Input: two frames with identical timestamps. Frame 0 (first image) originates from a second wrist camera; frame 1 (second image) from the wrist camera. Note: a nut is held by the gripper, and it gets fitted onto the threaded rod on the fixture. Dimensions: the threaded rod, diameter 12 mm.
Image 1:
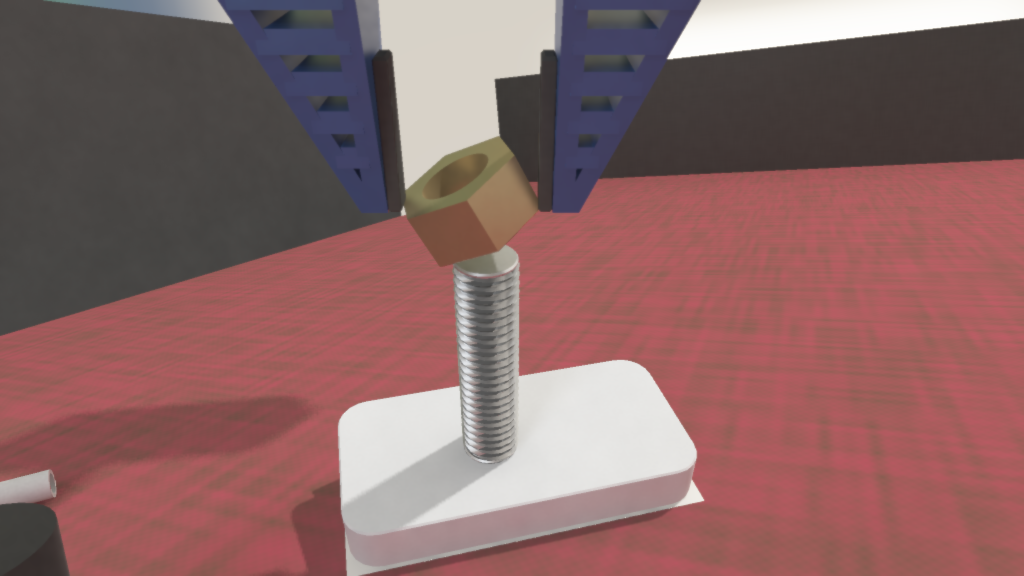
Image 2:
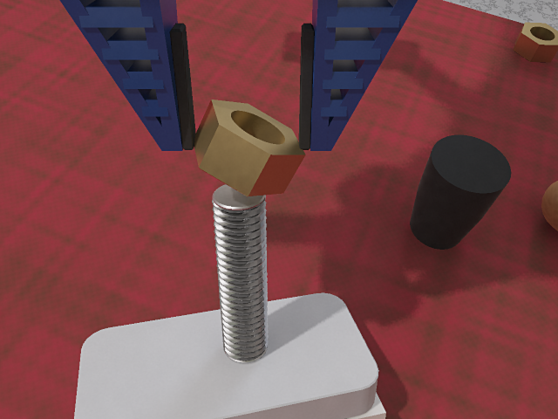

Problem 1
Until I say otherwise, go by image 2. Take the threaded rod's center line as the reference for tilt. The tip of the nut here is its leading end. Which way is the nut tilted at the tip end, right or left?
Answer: Left
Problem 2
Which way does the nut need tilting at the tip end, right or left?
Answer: Right
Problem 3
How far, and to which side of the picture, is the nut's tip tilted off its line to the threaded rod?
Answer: 27° to the left
